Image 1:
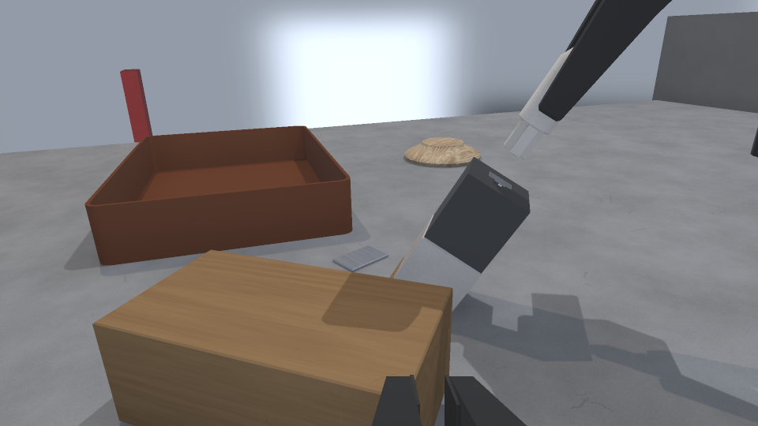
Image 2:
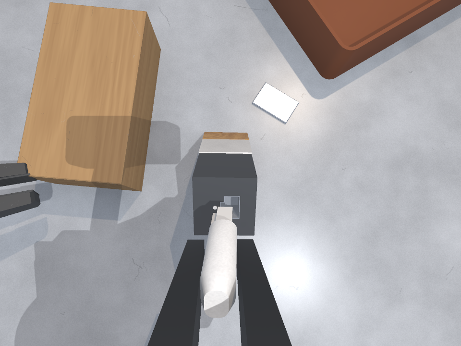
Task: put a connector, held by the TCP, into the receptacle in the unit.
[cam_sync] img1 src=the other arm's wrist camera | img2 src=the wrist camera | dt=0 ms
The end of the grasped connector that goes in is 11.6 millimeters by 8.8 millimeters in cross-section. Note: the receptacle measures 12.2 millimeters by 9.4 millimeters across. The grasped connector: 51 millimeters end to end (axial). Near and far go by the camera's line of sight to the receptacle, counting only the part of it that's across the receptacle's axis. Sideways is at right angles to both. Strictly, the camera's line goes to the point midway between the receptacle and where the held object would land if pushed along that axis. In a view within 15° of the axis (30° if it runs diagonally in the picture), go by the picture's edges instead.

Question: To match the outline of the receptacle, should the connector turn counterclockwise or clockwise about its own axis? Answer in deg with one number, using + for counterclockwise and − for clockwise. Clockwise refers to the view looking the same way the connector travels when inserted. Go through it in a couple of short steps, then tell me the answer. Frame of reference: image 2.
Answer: Across its tip, its midline runs from (215, 217) to (234, 218)
Matched to the receptacle, that would run from (215, 217) to (234, 218)
So it's rolled about 0°
=> 0
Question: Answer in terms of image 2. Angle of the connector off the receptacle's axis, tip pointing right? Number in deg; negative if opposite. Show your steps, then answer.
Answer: Tip at (225, 217)
50 mm back along its center line: (216, 301)
If it were straight, that would be at (223, 302)
The difference has a component of 7.0 px left
At about 3.36 px/mm, that's 7.0 / 3.36 = 2.1 mm
Its rear end leans asin(2.1 / 50) = 2° that way, so its tip points right
=> +2
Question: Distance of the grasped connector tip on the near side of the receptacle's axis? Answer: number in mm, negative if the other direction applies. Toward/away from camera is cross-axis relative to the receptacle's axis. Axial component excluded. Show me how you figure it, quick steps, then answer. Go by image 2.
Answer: Image 2: tip at (225, 217), receptacle at (231, 207)
Image 1: tip at (514, 151), receptacle at (500, 180)
Let g be the gap along the axis, d the offset away from image 2's camera, and s the offset to the right in image 2
s ≈ -3.3 mm
In image 2 it looks 4.6 mm out along the axis: 0.47 g + 0.88 d + 0.02 s = 4.6
In image 1 it looks 14.5 mm out along the axis: 0.97 g + 0.04 d + 0.25 s = 14.5
Solving: g = 15.9 mm, d = -3.2 mm
=> +3.2
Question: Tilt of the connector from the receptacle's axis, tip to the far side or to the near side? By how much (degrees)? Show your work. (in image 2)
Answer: Tip at (225, 217)
50 mm back along its center line: (216, 301)
If it were straight, that would be at (223, 302)
The difference has a component of 0.9 px to the near side
At about 2.59 px/mm, that's 0.9 / 2.59 = 0.3 mm
Its rear end leans asin(0.3 / 50) = 0° that way
=> 0°
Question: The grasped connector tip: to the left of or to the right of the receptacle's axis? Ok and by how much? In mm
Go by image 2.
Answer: Left, 3.3 mm
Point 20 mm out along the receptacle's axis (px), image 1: (525, 146)
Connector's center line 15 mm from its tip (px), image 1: (533, 124)
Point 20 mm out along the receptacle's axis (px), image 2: (232, 228)
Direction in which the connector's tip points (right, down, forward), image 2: [0.03, -0.36, 0.93]
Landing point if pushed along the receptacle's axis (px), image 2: (225, 201)
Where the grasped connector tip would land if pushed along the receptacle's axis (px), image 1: (494, 178)
